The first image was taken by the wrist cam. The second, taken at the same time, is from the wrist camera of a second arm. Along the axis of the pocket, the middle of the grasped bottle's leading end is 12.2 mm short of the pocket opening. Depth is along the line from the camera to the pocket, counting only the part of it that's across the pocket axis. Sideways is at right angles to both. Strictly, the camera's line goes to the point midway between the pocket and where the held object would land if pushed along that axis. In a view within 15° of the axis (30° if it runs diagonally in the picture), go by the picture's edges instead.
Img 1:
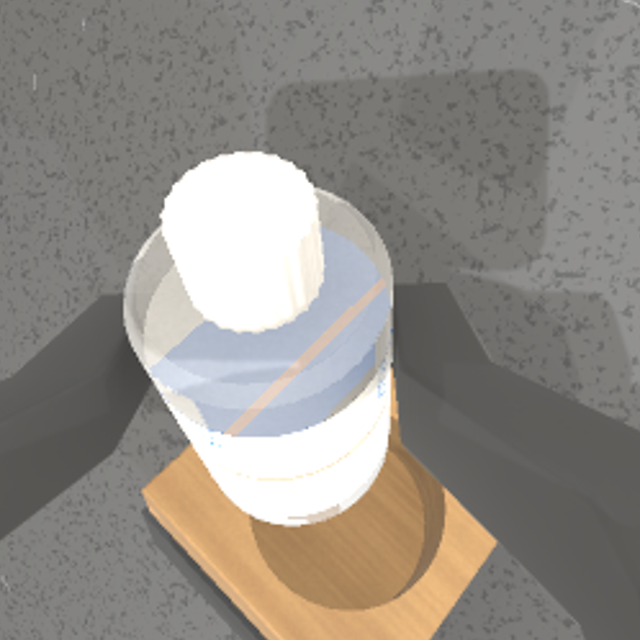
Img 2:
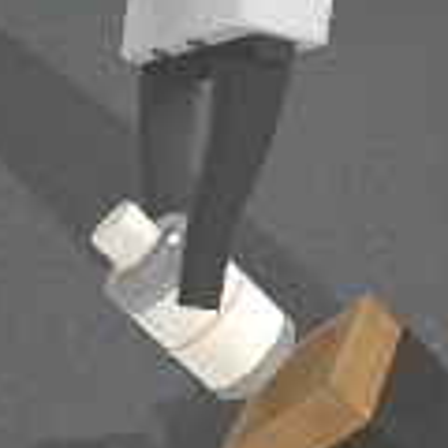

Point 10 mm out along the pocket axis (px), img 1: (357, 485)
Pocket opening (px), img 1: (349, 498)
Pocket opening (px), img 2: (295, 370)
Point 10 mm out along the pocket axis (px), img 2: (274, 348)
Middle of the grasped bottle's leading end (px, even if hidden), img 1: (299, 434)
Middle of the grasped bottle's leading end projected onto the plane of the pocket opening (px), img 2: (287, 390)
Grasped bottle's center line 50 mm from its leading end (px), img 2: (146, 255)
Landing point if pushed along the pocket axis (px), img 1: (293, 454)
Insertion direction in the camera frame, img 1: [-0.16, 0.55, 0.82]
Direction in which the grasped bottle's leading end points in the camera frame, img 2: [0.64, 0.63, 0.44]
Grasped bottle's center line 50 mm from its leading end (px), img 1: (259, 283)
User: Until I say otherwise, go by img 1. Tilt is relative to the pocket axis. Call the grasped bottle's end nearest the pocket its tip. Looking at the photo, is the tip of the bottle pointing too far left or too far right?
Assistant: It's pointing too far right.
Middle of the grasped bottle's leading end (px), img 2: (260, 363)
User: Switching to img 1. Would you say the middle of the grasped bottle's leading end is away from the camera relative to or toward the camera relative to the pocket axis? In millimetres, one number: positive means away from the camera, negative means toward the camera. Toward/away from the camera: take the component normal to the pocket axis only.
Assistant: 3
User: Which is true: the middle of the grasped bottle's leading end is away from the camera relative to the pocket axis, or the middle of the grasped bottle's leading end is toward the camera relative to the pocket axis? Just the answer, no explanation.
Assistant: Away
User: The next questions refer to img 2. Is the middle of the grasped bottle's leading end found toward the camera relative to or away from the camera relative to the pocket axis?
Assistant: Toward
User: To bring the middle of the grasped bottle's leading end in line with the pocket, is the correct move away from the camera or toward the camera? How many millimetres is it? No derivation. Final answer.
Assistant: Away, 12 mm
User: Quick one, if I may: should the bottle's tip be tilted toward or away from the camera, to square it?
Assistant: Toward
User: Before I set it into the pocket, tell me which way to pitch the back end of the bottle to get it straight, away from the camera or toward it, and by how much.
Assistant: Away from the camera by 11°
